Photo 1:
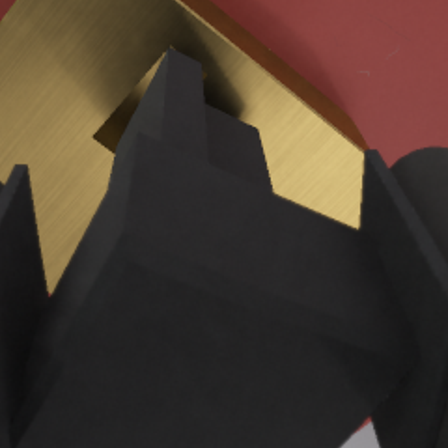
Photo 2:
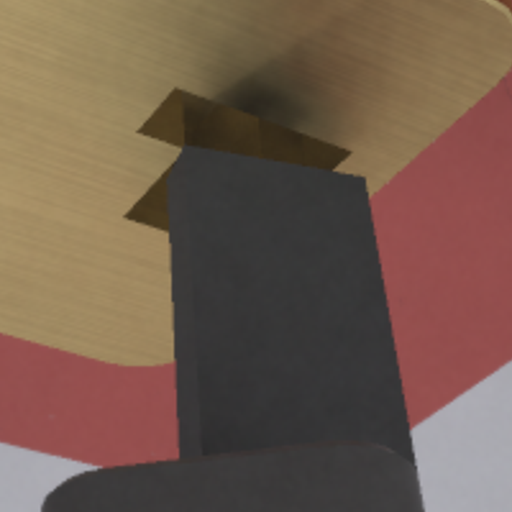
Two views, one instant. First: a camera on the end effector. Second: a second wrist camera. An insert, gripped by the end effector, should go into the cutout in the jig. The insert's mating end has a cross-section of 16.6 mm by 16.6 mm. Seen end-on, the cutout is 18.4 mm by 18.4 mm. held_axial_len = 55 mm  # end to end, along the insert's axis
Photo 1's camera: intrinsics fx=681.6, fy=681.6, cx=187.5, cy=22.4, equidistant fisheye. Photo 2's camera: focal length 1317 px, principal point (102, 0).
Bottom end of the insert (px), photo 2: (243, 216)
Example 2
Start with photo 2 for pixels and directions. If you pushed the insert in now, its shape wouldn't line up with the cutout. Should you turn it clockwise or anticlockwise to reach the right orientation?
Turn it clockwise.
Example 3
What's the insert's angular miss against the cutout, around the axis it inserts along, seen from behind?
13 degrees counterclockwise
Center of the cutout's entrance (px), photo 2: (211, 177)
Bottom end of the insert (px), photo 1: (195, 123)
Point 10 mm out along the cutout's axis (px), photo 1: (178, 160)
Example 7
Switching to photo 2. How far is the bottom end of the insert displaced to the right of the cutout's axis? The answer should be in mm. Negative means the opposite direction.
2.6
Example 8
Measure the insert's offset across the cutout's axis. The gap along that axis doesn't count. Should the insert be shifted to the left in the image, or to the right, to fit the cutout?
It should be shifted to the left.
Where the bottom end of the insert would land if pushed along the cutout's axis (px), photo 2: (240, 189)
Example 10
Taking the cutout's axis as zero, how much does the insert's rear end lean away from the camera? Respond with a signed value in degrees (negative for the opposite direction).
0
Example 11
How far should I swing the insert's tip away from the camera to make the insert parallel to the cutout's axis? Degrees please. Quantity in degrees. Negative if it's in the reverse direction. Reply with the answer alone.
0
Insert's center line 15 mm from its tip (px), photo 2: (257, 365)
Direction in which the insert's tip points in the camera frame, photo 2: [0.00, -0.70, 0.71]
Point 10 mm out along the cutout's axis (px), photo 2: (218, 271)
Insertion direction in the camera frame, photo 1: [0.00, -0.25, 0.97]
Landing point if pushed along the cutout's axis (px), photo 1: (194, 115)
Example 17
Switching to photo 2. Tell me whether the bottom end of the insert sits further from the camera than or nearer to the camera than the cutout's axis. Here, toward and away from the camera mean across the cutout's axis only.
Further
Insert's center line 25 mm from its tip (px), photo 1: (198, 214)
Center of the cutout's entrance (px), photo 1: (179, 130)
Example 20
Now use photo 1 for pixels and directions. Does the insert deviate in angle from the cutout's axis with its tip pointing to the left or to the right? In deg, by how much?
0°
